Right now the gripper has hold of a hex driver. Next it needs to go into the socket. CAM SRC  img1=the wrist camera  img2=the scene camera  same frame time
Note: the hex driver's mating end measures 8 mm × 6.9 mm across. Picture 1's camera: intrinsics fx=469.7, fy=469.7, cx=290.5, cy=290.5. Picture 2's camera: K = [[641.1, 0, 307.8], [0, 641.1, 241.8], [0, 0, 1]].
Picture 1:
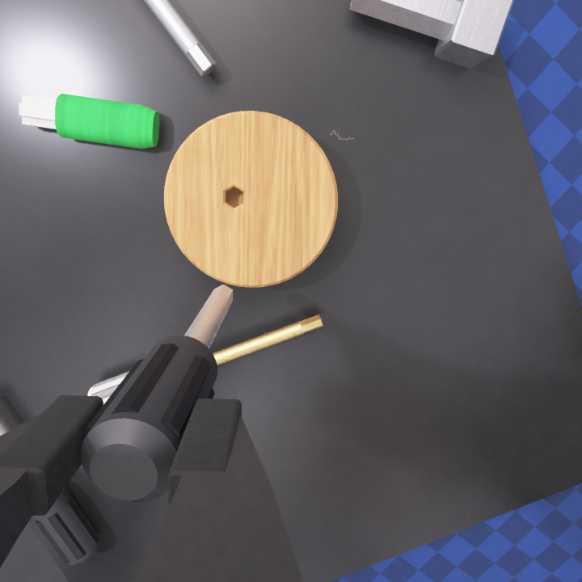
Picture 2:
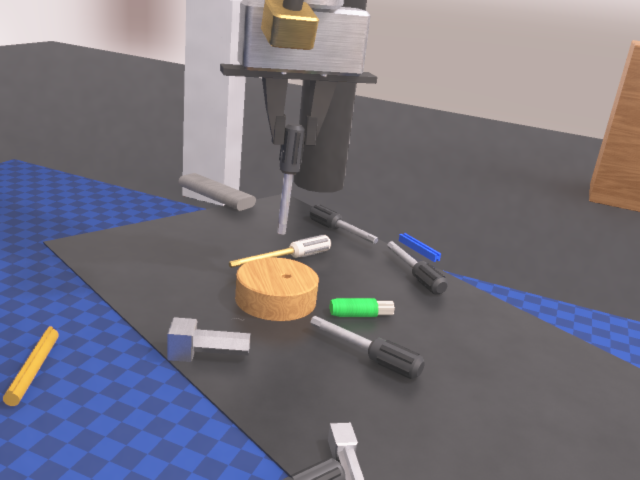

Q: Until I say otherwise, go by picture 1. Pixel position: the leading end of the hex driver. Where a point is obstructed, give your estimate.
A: (223, 294)
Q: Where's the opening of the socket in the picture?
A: (234, 197)
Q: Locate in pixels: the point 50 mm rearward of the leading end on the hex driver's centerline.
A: (191, 352)
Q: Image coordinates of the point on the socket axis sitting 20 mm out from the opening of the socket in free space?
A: (228, 199)
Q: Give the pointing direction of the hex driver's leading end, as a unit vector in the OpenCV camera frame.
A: [0.04, -0.31, 0.95]
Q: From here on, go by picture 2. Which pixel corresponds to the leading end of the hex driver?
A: (281, 233)
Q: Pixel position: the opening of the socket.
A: (286, 275)
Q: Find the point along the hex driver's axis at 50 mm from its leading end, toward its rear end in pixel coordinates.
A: (288, 179)
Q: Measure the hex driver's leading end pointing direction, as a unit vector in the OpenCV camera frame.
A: [-0.13, 0.94, 0.32]
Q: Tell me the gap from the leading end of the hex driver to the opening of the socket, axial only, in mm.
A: 25 mm
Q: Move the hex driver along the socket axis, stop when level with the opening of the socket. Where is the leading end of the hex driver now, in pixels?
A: (278, 258)
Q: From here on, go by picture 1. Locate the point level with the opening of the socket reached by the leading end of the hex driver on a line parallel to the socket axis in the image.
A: (230, 279)
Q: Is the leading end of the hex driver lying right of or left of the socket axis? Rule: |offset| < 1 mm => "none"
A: left
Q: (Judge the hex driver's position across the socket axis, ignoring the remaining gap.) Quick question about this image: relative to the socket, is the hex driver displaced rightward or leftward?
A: It's displaced leftward.
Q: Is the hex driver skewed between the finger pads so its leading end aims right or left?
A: right
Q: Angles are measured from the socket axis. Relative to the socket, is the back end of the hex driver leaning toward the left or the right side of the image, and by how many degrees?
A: Toward the left side, 3 degrees
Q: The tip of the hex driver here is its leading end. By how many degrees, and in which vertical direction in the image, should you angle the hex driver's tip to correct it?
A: 4° down
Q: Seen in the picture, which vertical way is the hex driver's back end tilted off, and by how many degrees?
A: Down, 4°
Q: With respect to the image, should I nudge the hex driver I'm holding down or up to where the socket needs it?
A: up
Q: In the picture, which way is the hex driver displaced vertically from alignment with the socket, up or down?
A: Down
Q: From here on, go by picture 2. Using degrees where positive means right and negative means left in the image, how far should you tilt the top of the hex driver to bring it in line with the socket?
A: -2°
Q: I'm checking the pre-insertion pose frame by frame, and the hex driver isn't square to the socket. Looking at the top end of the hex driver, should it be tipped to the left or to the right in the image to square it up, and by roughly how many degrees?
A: To the left, about 2°
